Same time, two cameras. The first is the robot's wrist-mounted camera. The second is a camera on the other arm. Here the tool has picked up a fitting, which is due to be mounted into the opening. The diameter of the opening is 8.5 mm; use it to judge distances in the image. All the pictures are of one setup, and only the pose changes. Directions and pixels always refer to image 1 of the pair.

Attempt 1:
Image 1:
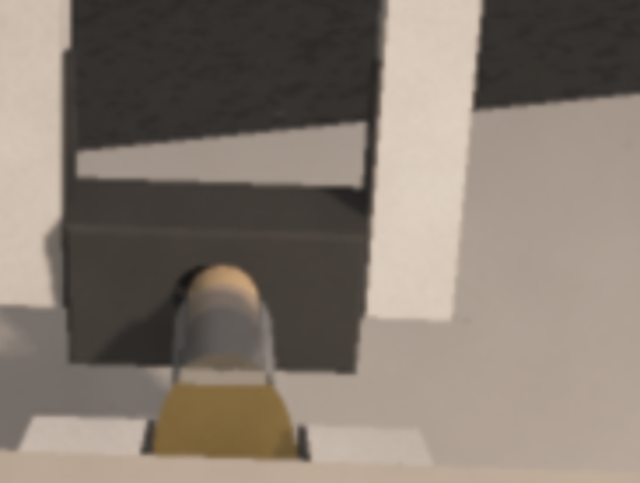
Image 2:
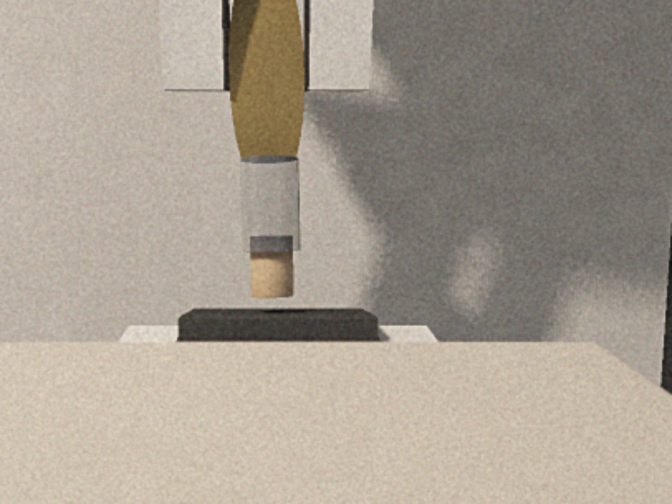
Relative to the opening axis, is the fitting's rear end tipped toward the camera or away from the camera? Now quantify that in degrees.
1° toward
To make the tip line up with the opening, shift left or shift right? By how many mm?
2 mm left
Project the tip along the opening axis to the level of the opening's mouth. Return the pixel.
(222, 285)
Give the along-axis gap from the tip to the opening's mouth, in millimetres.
3

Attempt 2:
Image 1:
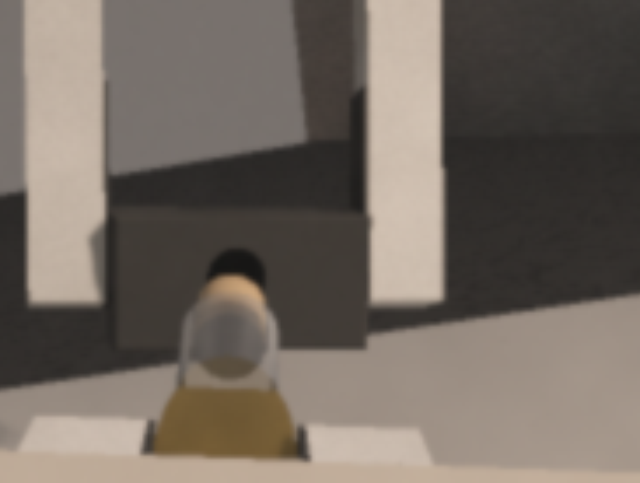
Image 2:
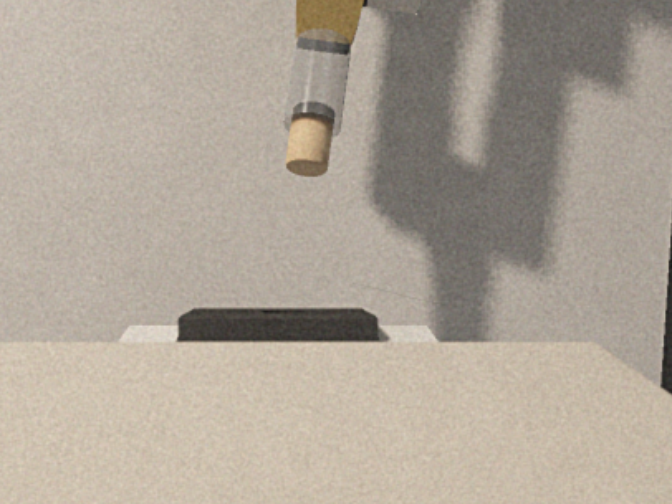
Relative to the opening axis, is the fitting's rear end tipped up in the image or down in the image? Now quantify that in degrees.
15° down
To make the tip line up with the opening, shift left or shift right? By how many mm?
4 mm right
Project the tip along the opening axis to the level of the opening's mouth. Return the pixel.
(204, 279)
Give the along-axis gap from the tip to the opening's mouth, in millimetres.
27

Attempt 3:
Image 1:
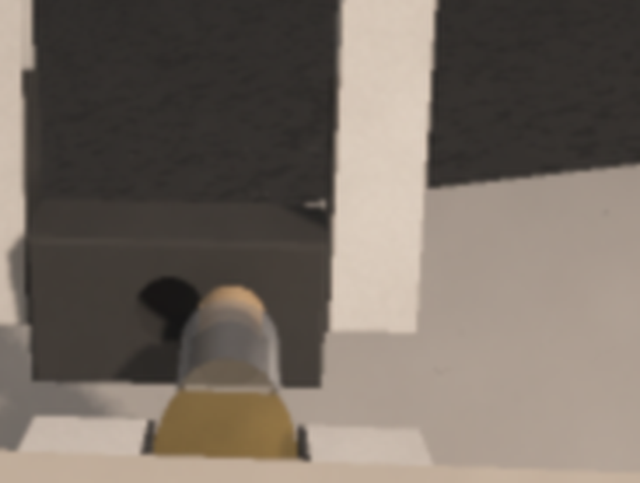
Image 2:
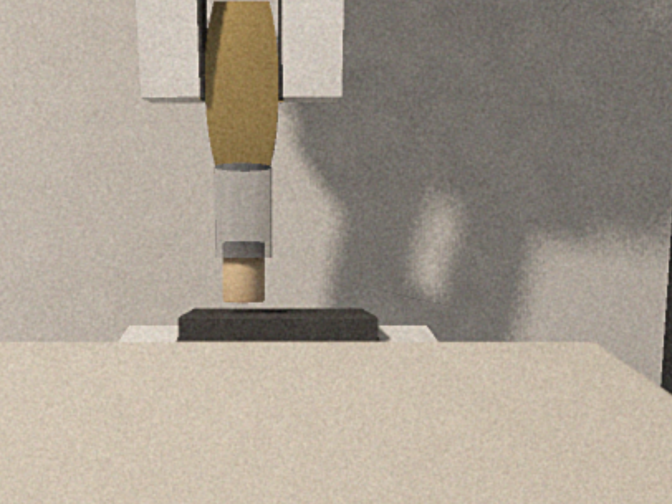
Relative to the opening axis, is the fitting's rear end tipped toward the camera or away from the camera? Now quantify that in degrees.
0°
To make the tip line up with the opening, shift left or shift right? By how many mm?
8 mm left
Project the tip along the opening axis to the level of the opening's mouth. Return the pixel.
(231, 311)
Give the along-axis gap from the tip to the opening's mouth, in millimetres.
2

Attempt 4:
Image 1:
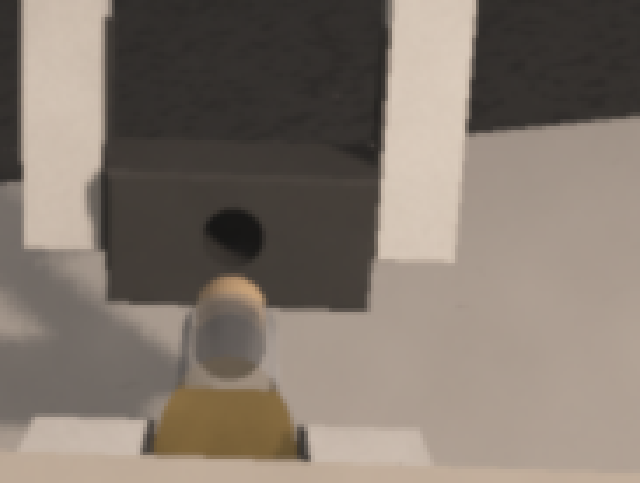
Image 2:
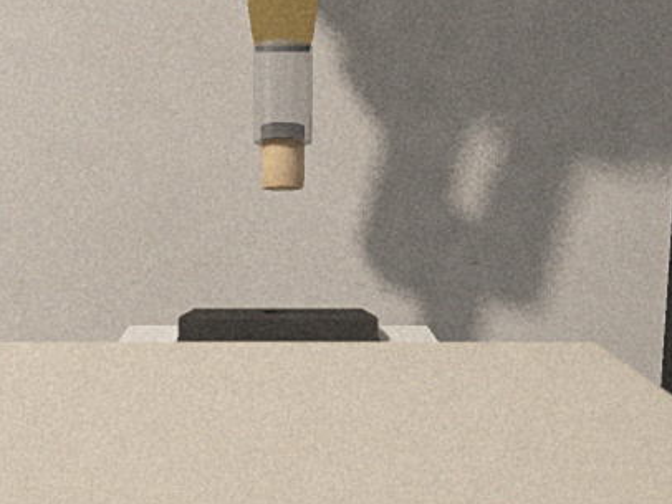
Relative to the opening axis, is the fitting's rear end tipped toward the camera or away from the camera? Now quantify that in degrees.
0°
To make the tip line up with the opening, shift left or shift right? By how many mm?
0 mm
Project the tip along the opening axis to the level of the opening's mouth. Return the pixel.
(233, 237)
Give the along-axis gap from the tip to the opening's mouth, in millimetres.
24
